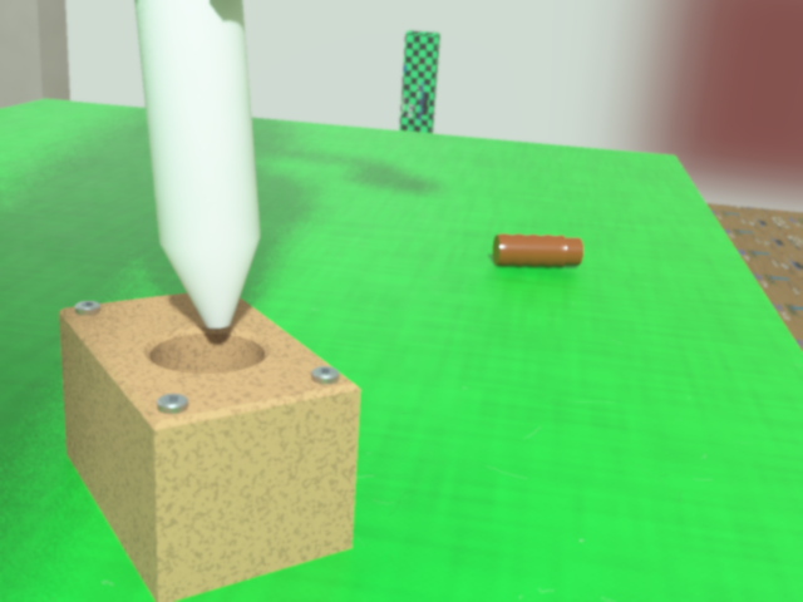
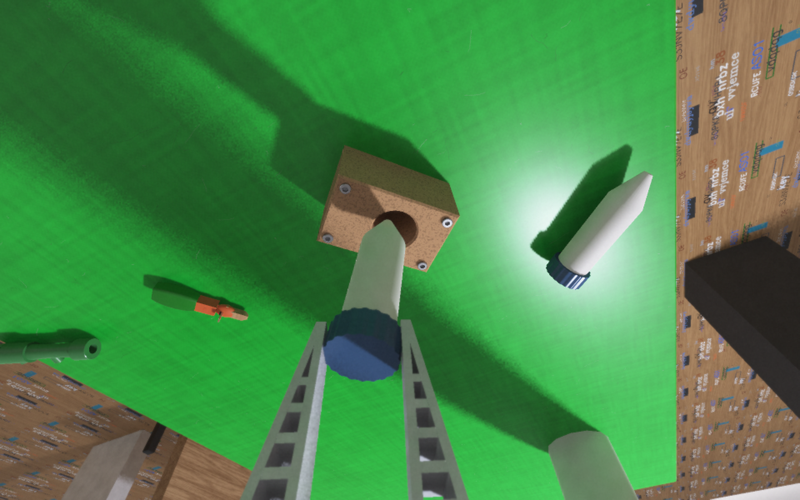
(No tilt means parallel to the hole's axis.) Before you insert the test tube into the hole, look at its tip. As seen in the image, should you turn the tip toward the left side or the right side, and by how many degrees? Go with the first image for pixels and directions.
The left side, 5 degrees
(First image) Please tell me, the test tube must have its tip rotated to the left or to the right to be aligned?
To the left.
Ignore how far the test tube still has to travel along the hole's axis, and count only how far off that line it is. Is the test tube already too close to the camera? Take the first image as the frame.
No
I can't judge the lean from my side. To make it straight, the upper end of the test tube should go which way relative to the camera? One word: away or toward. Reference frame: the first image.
toward
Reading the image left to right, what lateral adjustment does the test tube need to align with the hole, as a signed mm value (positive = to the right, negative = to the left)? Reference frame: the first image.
-2.2 mm
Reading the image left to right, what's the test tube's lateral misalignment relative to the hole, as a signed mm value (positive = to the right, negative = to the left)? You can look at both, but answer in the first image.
+2.2 mm
